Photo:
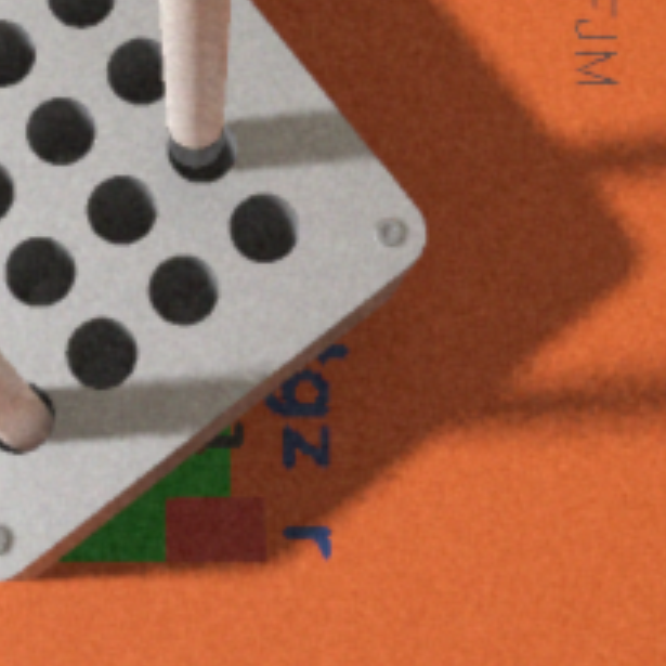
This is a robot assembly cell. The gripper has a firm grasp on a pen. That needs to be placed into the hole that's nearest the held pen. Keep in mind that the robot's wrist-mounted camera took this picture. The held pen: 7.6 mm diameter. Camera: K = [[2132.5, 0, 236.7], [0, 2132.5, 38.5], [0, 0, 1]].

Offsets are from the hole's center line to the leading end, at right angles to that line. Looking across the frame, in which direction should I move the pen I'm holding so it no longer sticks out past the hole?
To the right.
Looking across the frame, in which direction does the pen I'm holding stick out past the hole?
To the left.
